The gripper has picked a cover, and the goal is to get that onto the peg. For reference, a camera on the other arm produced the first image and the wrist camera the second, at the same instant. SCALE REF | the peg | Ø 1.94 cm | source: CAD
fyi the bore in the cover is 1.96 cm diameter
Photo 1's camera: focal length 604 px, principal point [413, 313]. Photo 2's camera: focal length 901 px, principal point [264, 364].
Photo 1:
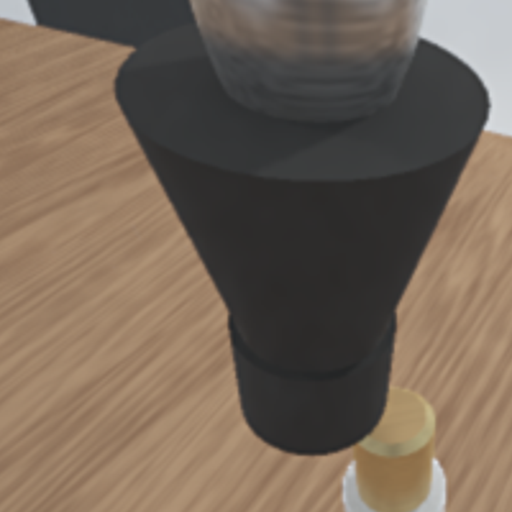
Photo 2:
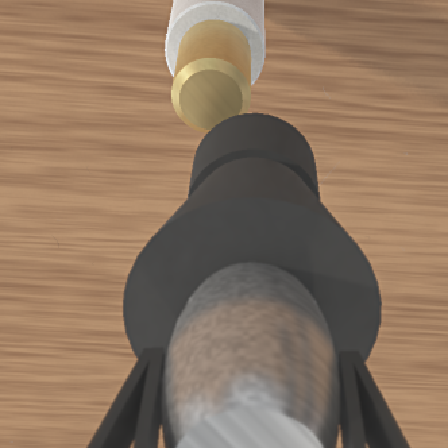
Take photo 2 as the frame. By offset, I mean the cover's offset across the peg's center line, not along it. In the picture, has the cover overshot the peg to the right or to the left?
It has overshot to the right.

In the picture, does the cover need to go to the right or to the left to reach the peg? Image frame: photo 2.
It needs to go to the left.

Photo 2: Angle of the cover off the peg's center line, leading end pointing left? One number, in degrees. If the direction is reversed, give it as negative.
-0.6

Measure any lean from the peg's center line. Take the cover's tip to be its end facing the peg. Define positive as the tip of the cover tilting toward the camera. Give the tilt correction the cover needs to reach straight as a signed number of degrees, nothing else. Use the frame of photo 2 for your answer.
6.0

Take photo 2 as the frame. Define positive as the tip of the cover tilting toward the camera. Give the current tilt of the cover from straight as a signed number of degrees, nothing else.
-6.0

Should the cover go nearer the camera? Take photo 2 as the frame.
Yes

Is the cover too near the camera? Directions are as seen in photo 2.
No
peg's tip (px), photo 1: [392, 415]
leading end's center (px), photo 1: [315, 393]
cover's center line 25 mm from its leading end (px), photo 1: [314, 306]
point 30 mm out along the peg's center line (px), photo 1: [390, 318]
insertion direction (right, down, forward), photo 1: [-0.01, 0.73, 0.68]
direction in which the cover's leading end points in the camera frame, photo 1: [-0.11, 0.70, 0.70]
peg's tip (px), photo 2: [210, 100]
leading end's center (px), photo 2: [254, 173]
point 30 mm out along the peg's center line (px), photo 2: [205, 159]
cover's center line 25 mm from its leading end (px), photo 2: [253, 218]
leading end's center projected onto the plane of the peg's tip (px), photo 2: [254, 147]
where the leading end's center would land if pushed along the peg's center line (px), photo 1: [321, 432]

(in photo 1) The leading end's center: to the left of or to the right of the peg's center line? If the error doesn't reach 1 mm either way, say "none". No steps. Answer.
left

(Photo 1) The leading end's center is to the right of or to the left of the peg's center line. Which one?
left
